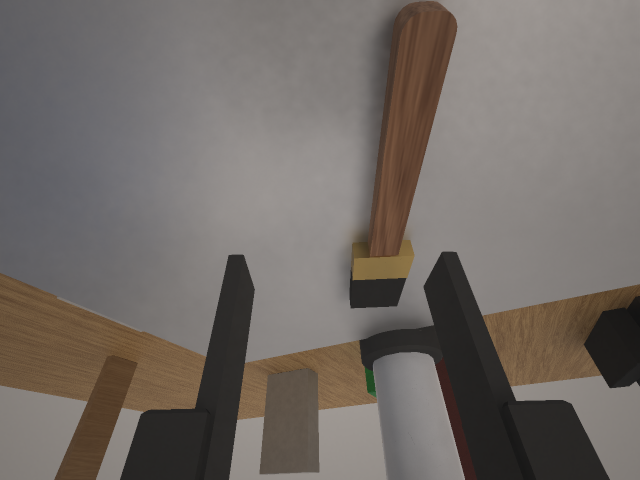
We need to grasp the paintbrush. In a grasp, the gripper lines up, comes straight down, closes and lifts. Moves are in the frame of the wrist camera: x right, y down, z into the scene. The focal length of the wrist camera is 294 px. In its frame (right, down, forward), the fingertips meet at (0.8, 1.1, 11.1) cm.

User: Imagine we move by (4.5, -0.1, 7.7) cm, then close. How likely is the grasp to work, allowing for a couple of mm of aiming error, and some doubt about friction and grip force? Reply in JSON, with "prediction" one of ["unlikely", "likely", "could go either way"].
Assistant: {"prediction": "could go either way"}
